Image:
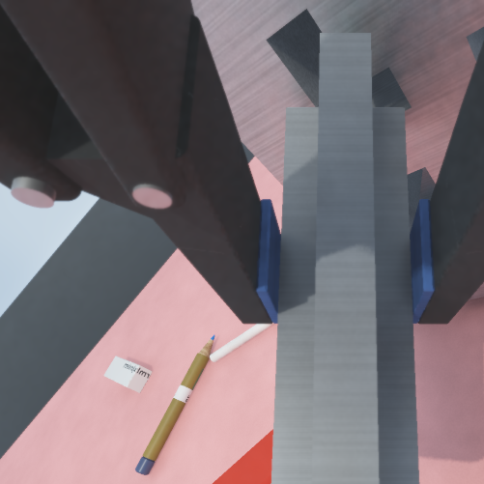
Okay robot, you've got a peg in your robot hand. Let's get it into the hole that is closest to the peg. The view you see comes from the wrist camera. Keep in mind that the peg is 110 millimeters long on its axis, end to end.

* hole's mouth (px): (326, 84)
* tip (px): (345, 86)
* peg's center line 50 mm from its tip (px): (345, 256)
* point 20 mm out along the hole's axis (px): (313, 129)
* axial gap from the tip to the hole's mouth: 7.5 mm
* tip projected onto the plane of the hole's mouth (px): (349, 70)
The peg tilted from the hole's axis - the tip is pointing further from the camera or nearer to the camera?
nearer
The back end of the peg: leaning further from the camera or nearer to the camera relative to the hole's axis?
further
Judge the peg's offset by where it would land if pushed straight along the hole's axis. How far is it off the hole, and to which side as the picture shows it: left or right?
5.1 mm to the right
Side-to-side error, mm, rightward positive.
5.1 mm
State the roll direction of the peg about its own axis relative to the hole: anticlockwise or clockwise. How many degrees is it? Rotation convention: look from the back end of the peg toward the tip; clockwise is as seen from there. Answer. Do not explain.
clockwise, 36°
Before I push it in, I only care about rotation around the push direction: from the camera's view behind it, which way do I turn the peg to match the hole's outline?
Counterclockwise
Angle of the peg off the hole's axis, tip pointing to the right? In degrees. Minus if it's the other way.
-12
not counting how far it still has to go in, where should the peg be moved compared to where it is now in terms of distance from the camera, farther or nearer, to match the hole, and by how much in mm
farther, 6.2 mm
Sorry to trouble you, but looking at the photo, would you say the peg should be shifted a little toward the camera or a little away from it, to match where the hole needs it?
away
